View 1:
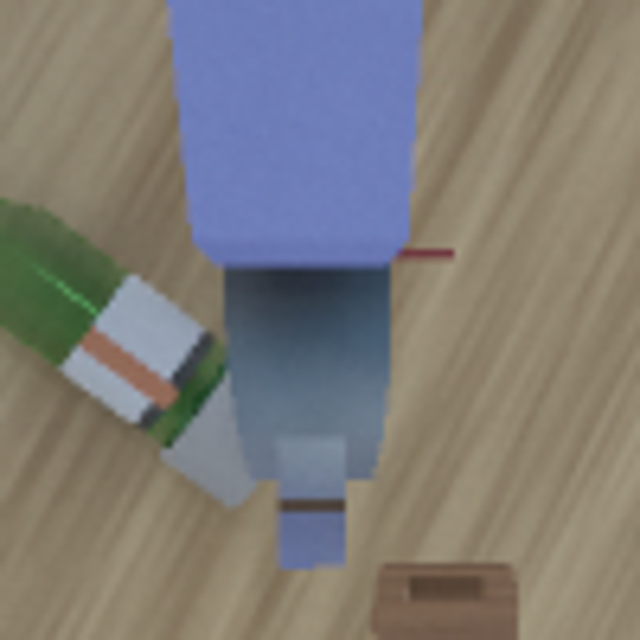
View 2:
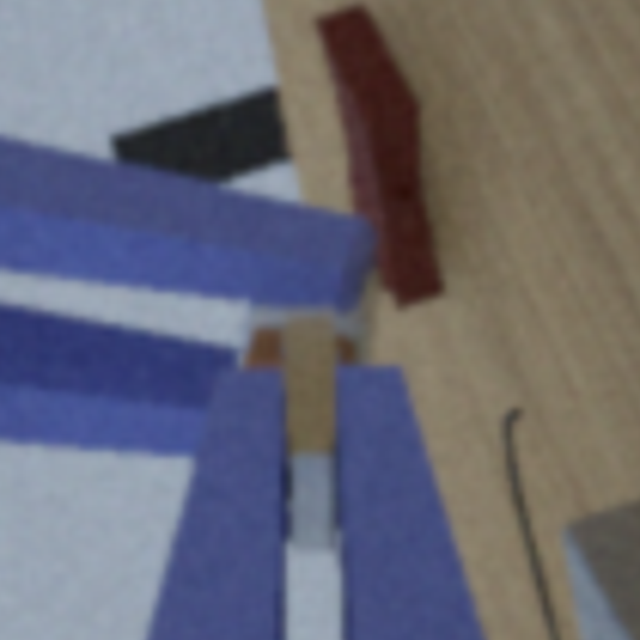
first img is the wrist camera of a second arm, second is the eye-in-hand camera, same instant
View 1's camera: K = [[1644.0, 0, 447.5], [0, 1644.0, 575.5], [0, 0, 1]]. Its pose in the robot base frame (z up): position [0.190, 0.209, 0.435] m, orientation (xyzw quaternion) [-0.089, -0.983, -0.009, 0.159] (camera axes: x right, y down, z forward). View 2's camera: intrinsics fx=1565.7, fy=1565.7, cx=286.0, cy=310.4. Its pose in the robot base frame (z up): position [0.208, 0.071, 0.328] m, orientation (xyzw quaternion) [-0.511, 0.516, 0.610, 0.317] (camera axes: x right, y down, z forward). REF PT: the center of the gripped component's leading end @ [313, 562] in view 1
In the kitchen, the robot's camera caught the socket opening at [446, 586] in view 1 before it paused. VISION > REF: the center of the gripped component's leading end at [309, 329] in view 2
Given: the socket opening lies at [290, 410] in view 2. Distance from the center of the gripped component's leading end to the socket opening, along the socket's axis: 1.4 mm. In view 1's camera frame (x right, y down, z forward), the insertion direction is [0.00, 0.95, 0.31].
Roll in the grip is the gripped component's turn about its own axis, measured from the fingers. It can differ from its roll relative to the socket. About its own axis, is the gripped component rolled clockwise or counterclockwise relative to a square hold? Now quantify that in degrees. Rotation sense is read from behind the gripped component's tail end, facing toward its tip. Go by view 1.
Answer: Unclear from this view: somewhere between 21° clockwise and 9° counterclockwise. A closer look or another angle would help.
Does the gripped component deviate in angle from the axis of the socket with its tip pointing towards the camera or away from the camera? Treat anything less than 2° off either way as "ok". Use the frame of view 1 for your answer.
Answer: towards
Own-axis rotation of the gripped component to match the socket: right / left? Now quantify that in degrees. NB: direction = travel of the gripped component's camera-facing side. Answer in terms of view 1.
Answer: Hard to tell from this view: probably between 23° left and 7° right. A closer look or another angle would help.
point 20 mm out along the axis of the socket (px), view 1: [445, 309]
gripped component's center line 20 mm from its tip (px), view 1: [308, 283]
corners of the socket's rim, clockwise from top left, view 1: [409, 574], [482, 574], [484, 598], [407, 598]
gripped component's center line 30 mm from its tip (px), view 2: [312, 496]
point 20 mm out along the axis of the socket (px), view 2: [258, 518]
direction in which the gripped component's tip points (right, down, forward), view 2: [0.01, -0.42, 0.91]
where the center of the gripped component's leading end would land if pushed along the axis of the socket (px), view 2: [311, 323]
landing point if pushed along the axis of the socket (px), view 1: [313, 580]
